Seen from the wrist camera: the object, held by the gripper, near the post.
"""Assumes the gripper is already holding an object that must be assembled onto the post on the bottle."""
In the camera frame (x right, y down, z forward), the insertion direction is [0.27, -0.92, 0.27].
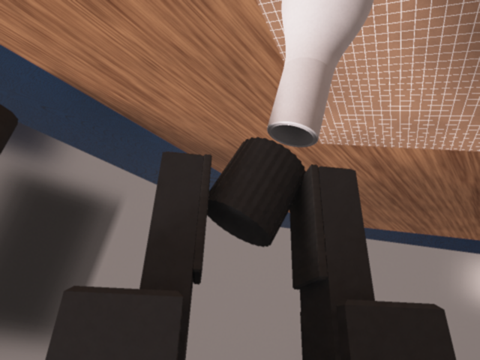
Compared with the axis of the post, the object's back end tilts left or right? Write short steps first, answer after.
Leading end at [272, 163]
10 mm back along its center line: [254, 193]
If it were straight, that would be at [262, 199]
The difference has a component of 9.6 px left
At about 4.04 px/mm, that's 9.6 / 4.04 = 2.4 mm
Its back end leans asin(2.4 / 10) = 14° that way, so its leading end points right
=> Left
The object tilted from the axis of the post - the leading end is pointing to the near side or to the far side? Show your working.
Leading end at [272, 163]
10 mm back along its center line: [254, 193]
If it were straight, that would be at [262, 199]
The difference has a component of 1.9 px to the near side
At about 0.98 px/mm, that's 1.9 / 0.98 = 1.9 mm
Its back end leans asin(1.9 / 10) = 11° that way, so its leading end points to the far side
=> Far side
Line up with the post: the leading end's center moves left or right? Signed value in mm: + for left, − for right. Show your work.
Leading end at [272, 163], post at [291, 135]
Gap along the axis ≈ 8.6 mm
Pushed straight on, it lands at [280, 133]
Its miss has a component of 11.9 px left
Scale that way ≈ 3.78 px/mm
Offset = 11.9 / 3.78 = 3.1 mm
=> -3.1
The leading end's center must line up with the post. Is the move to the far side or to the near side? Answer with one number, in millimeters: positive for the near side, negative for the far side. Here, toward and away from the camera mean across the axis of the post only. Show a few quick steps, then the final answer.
Leading end at [272, 163], post at [291, 135]
Gap along the axis ≈ 8.6 mm
Pushed straight on, it lands at [280, 133]
Its miss has a component of 0.7 px to the far side
Scale that way ≈ 1.68 px/mm
Offset = 0.7 / 1.68 = 0.4 mm
=> 0.4
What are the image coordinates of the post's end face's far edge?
[288, 146]
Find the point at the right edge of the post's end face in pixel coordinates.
[317, 142]
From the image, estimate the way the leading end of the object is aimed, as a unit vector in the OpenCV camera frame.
[0.49, -0.76, 0.42]
